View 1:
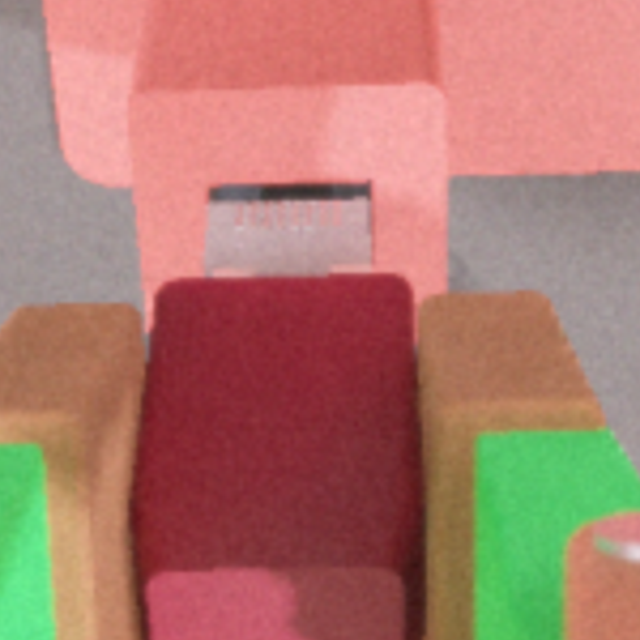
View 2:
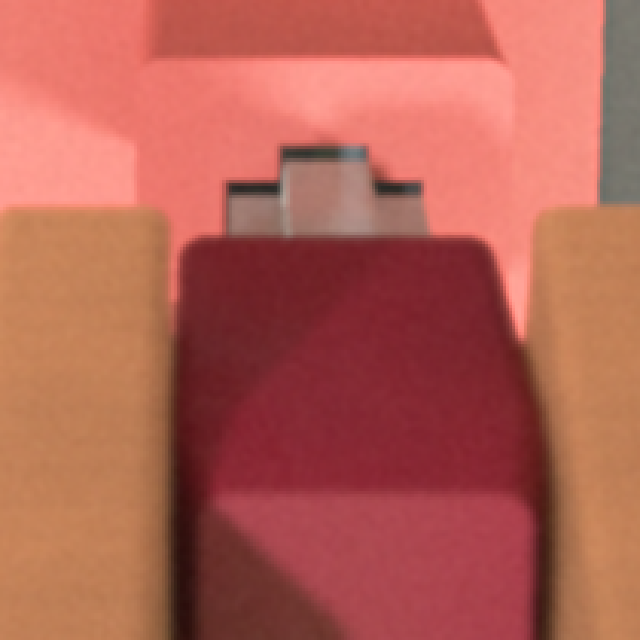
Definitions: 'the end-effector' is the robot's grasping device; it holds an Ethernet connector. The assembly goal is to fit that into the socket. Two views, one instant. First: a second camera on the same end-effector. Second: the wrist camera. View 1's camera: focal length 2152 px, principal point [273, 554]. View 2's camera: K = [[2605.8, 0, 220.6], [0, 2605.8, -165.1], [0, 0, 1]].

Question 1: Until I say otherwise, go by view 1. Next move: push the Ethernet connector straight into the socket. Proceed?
Yes. It's lined up and straight, so push it straight in.
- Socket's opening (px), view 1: [291, 225]
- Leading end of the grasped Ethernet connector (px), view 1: [290, 239]
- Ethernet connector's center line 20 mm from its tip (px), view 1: [285, 395]
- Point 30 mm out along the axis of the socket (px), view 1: [282, 467]
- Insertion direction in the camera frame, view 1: [0.03, -0.63, 0.78]
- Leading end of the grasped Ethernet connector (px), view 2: [324, 247]
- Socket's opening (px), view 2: [323, 235]
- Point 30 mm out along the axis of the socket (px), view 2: [347, 445]
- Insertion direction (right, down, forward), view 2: [0.00, -0.20, 0.98]
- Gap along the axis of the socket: 2.1 mm
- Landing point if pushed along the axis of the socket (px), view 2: [323, 235]
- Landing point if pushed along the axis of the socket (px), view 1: [291, 225]
